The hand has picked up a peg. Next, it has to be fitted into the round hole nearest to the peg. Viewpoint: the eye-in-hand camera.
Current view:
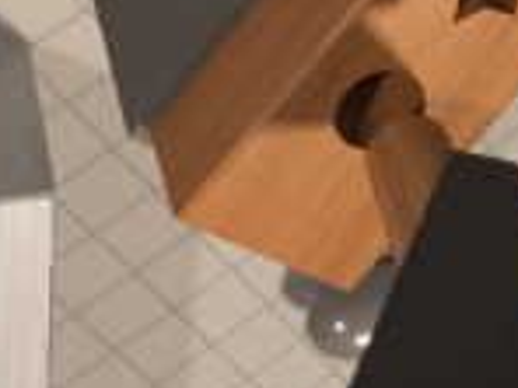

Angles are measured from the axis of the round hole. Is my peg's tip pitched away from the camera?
Yes.

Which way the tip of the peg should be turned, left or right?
It should be turned to the left.

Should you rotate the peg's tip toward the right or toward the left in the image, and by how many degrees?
Toward the left, 4°
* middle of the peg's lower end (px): (409, 154)
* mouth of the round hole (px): (380, 110)
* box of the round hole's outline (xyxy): [334, 70, 425, 149]
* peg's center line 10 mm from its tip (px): (427, 203)
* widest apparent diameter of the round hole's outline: 97 px
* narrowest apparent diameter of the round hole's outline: 72 px
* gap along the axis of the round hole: 7.6 mm
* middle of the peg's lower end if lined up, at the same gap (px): (400, 149)
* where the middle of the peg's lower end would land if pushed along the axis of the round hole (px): (388, 115)
